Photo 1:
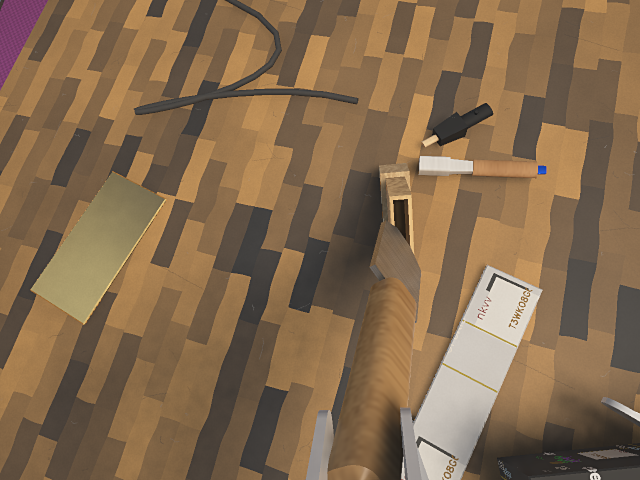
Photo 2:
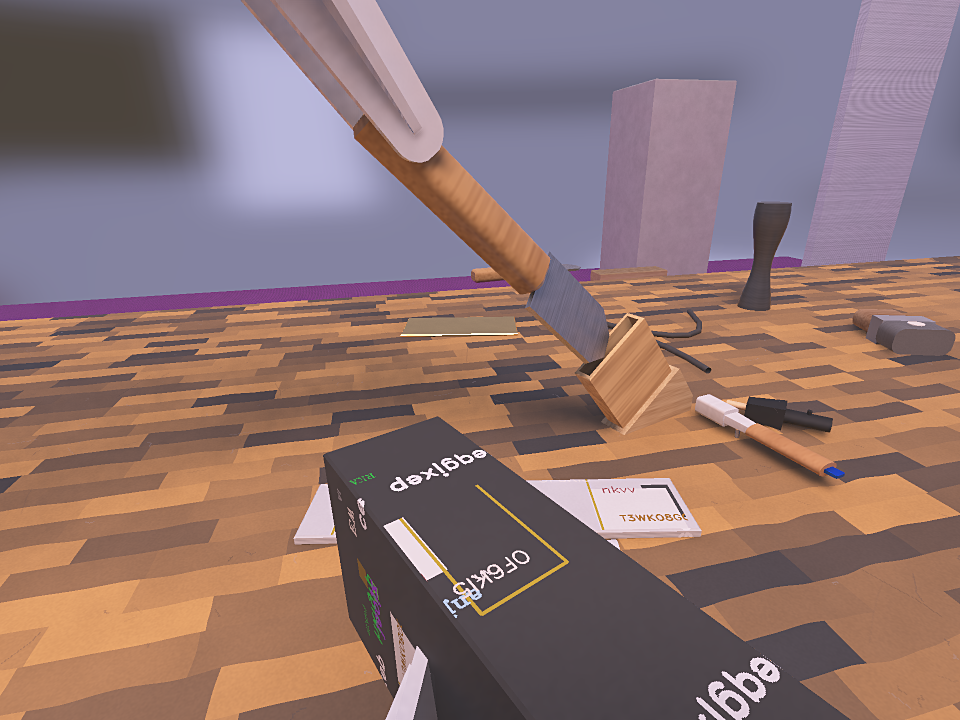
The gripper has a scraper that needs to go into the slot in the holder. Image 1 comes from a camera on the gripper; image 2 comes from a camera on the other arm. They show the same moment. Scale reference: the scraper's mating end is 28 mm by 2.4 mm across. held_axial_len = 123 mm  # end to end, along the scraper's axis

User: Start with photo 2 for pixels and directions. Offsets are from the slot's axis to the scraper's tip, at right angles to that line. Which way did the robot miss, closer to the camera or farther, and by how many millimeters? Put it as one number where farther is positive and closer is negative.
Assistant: -0.8 mm
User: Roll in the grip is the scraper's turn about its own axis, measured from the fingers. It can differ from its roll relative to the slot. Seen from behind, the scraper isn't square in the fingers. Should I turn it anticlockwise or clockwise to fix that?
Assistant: clockwise
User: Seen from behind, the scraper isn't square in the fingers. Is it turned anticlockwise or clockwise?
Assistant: anticlockwise
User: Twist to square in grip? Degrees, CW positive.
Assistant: +29°
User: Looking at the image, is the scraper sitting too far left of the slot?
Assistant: Yes
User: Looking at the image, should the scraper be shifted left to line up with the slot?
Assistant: No
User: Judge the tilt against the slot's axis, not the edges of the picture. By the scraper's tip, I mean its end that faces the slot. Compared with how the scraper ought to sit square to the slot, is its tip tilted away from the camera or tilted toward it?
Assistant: Toward it
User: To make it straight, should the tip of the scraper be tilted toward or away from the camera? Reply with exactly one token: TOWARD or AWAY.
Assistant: AWAY
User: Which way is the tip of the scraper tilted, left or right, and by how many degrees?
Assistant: Right, 11 degrees
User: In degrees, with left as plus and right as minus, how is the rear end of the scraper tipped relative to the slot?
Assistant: +11°
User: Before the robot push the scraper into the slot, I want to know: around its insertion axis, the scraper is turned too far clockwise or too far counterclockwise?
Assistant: Too far counterclockwise
